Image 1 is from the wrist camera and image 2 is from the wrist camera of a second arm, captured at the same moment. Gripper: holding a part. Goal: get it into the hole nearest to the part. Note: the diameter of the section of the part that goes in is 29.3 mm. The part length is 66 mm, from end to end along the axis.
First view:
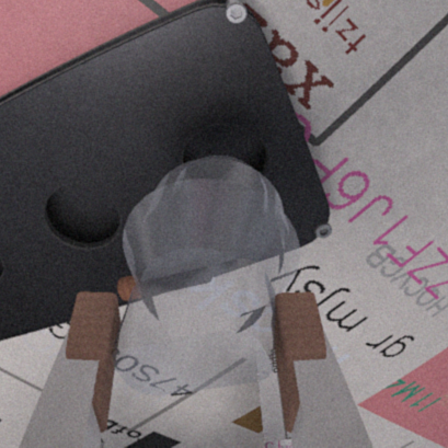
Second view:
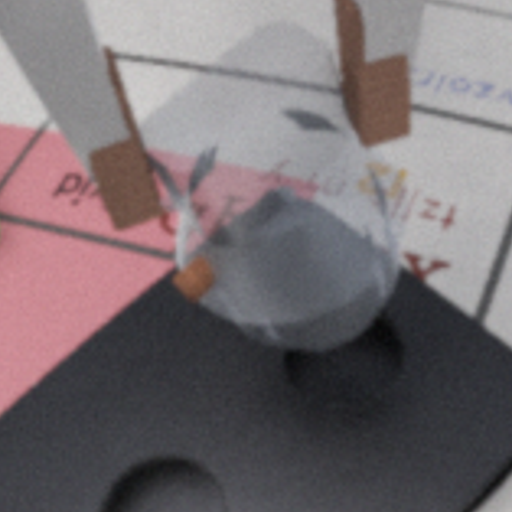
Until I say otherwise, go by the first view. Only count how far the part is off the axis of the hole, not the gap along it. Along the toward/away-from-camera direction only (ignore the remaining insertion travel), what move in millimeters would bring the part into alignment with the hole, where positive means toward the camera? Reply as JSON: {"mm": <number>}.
{"mm": -2.1}

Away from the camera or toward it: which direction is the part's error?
Toward the camera.

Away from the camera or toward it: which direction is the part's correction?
Away from the camera.

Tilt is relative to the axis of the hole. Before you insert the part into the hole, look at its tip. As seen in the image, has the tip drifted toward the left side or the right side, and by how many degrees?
The right side, 8 degrees

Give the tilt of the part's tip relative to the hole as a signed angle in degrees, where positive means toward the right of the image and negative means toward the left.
+8°

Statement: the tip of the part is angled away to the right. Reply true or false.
true

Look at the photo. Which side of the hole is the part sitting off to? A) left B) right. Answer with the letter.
A

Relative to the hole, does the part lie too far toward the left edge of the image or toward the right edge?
It lies too far toward the left edge.

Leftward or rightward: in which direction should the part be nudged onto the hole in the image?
Rightward
